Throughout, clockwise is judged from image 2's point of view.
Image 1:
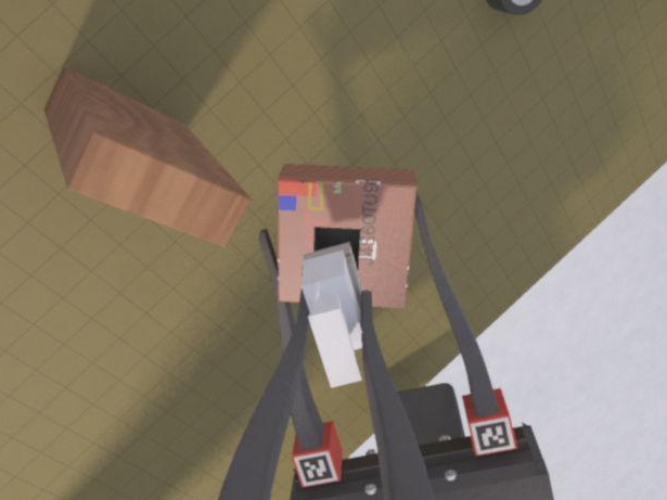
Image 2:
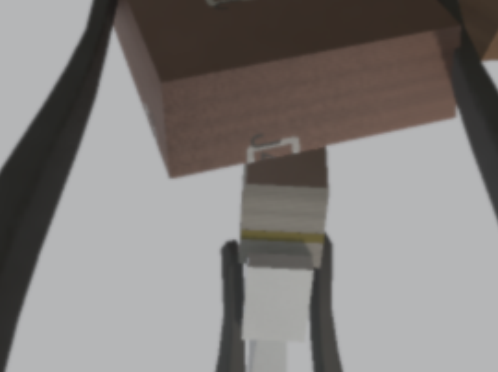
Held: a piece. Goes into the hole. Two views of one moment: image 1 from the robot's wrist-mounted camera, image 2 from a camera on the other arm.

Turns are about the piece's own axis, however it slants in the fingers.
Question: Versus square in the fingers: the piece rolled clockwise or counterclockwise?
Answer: Clockwise
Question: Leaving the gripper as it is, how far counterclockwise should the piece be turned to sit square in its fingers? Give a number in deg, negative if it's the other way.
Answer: 18
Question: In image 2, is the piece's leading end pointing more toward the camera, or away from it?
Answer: Toward
